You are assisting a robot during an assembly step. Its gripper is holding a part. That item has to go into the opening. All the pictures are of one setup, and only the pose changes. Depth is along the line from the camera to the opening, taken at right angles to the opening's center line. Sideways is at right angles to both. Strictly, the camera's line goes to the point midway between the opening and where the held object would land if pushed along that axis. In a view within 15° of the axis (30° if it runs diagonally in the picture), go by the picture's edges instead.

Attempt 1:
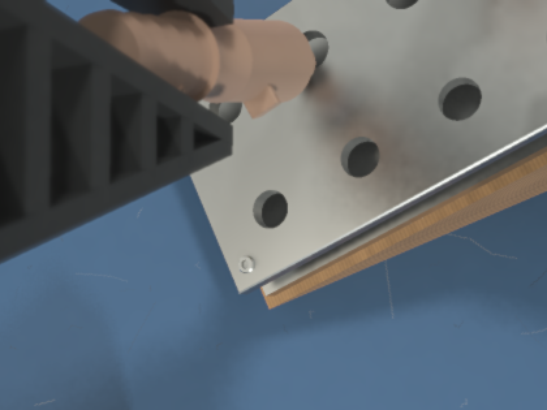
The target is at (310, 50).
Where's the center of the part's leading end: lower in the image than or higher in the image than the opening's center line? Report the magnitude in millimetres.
lower, 4.5 mm
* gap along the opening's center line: 4.4 mm

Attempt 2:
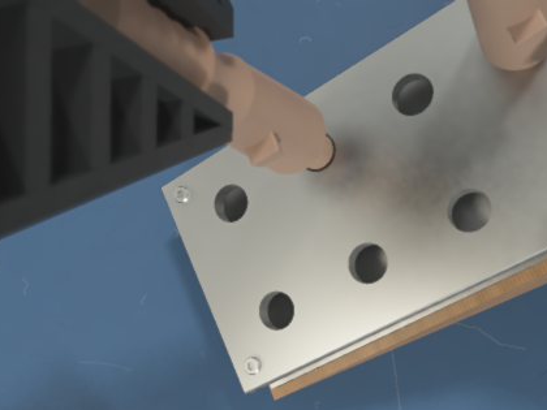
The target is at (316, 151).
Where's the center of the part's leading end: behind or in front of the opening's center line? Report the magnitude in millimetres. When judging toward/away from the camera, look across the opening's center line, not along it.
0.0 mm
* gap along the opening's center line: 0.1 mm

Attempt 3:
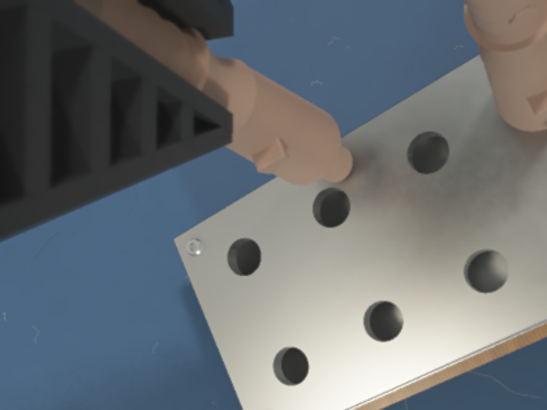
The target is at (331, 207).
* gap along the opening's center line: 0.9 mm

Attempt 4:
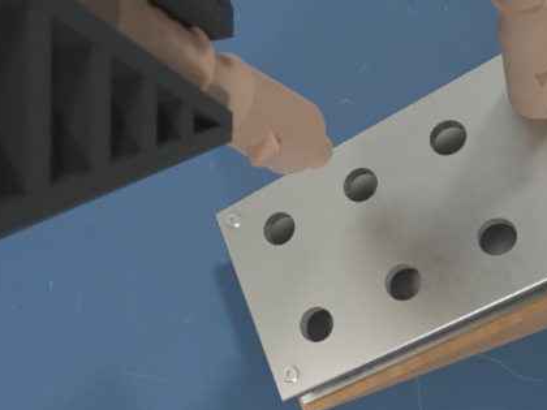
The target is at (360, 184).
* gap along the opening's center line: 25.0 mm

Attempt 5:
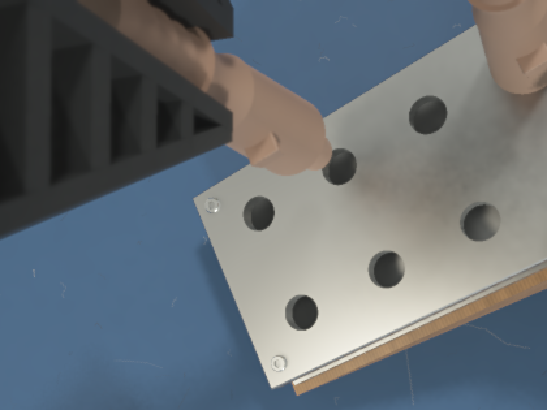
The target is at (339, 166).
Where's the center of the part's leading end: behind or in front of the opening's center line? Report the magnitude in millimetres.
0.0 mm
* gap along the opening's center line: 16.3 mm

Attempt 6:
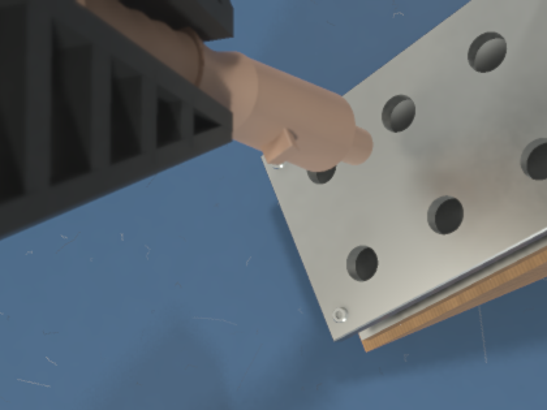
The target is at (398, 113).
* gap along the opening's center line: 20.5 mm
